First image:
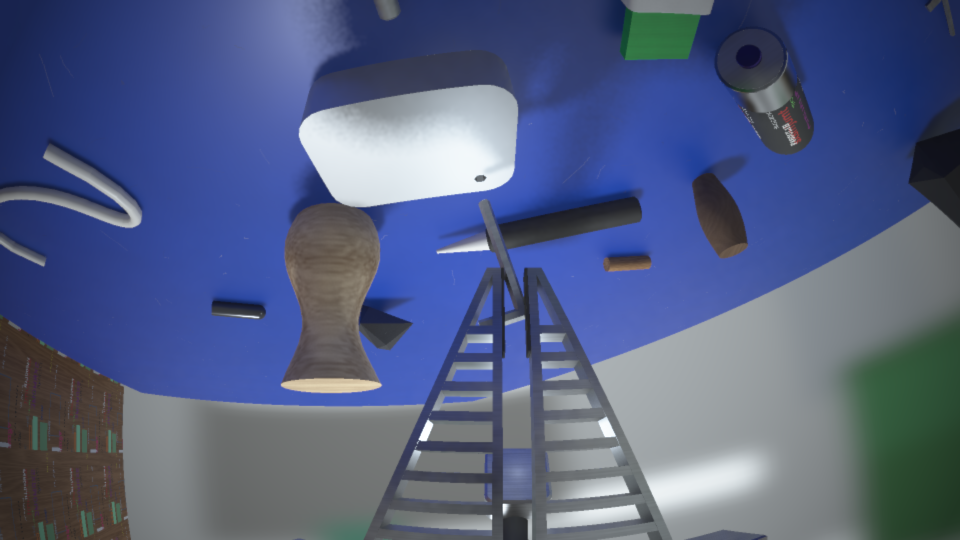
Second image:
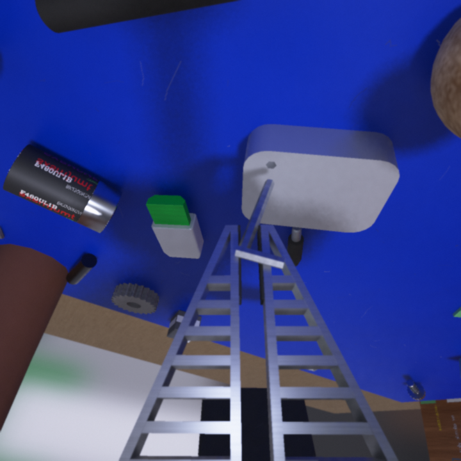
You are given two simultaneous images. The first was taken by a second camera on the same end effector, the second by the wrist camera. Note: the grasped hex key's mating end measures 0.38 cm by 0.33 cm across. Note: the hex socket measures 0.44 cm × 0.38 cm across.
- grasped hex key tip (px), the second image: (269, 182)
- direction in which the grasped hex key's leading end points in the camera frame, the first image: [-0.31, -0.92, 0.26]

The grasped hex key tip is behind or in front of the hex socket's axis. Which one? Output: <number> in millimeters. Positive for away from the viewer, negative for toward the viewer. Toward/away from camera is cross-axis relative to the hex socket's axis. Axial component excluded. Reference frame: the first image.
-0.2

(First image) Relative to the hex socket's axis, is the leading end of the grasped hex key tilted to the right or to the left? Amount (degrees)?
10° left
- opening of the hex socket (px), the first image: (480, 178)
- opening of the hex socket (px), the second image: (271, 165)
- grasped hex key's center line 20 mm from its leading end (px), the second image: (256, 215)
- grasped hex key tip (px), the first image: (483, 201)
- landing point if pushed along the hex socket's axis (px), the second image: (271, 165)
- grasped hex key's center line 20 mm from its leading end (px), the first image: (503, 258)
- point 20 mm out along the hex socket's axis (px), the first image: (488, 229)

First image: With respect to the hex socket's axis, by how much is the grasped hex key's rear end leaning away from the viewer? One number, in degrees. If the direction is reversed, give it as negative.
9

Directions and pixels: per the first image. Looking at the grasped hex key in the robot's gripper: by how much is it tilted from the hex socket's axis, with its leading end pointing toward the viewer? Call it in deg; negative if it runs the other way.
9

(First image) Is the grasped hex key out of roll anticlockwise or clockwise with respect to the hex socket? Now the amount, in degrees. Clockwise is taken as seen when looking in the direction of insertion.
Unclear from this view: somewhere between 15° clockwise and 19° anticlockwise. A closer look or another angle would help.
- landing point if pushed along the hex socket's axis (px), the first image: (479, 178)
